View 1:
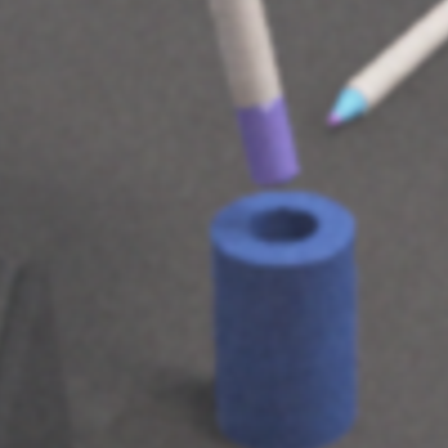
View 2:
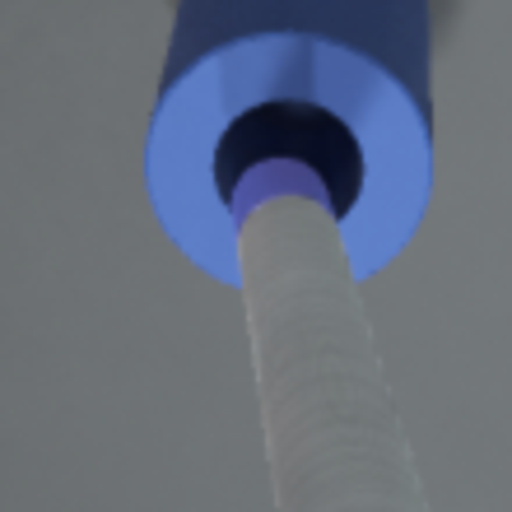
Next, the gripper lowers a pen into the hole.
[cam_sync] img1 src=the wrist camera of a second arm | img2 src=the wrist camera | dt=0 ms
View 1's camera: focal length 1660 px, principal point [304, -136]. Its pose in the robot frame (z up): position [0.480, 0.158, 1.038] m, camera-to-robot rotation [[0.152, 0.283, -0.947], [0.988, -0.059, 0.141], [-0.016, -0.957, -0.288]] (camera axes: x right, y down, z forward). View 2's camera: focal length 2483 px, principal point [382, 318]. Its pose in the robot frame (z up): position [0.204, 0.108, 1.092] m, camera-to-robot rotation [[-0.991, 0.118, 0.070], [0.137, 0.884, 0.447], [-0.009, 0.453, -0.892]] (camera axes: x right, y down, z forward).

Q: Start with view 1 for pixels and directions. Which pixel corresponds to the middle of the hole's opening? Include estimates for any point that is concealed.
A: [282, 225]

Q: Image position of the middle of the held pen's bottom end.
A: [275, 179]

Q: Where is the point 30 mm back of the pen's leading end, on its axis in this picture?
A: [237, 13]

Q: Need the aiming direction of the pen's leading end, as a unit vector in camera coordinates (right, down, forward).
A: [0.21, 0.96, 0.19]

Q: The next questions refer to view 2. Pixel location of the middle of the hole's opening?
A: [288, 169]

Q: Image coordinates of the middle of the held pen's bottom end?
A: [279, 203]

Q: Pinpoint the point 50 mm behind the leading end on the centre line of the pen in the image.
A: [321, 380]

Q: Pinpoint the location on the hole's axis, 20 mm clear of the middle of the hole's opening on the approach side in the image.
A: [277, 270]

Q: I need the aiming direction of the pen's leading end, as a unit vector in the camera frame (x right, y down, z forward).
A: [-0.09, -0.27, 0.96]

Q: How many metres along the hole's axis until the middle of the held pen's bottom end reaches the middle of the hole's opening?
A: 0.0091 m

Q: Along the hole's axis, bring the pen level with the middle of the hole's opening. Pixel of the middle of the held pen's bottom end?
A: [284, 159]

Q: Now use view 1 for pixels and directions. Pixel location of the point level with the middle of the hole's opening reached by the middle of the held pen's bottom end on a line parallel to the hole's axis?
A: [276, 226]

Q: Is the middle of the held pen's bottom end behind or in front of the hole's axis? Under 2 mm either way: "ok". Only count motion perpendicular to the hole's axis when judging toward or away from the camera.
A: ok

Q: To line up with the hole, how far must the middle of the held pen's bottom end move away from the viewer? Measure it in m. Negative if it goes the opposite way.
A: 0.0003

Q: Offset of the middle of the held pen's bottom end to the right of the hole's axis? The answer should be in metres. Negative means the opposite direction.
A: -0.0009

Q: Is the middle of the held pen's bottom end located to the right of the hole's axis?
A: no

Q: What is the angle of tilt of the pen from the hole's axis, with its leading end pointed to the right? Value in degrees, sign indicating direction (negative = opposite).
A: 11.1

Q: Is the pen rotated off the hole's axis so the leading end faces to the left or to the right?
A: right

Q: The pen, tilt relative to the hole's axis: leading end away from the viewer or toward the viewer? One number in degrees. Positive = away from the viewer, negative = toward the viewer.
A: -6.0

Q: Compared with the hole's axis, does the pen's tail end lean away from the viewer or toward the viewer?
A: away

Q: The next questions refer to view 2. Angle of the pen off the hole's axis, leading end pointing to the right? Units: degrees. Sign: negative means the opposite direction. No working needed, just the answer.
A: -4.5

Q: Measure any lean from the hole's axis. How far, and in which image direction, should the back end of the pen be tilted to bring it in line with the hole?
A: 4.5° to the left
